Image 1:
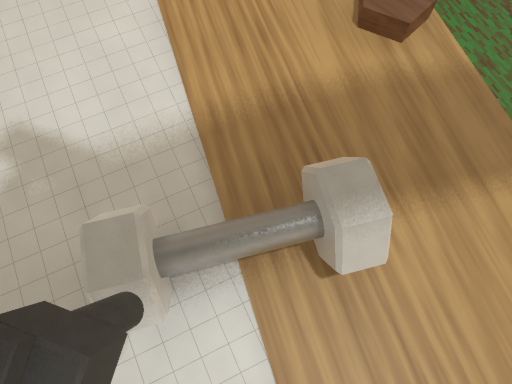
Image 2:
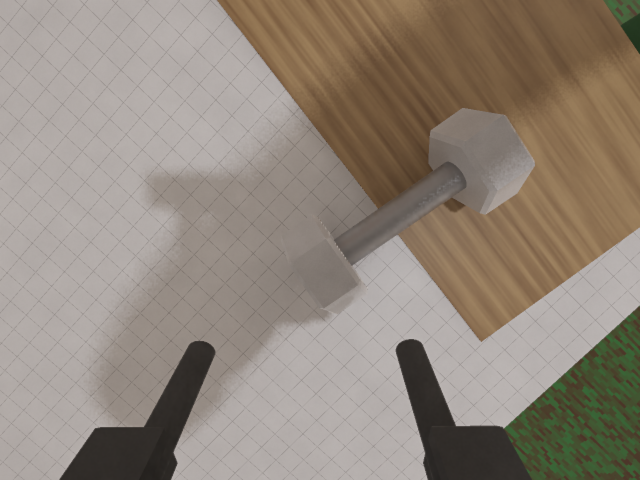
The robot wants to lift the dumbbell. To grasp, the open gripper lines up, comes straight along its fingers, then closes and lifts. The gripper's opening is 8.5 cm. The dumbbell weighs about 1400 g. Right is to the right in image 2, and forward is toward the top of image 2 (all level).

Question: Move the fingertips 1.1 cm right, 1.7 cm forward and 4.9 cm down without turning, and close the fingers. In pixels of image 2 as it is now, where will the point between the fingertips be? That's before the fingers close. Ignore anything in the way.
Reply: [327, 288]

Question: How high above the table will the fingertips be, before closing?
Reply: 7.1 cm

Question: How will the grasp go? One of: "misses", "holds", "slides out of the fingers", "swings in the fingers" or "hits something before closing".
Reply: misses
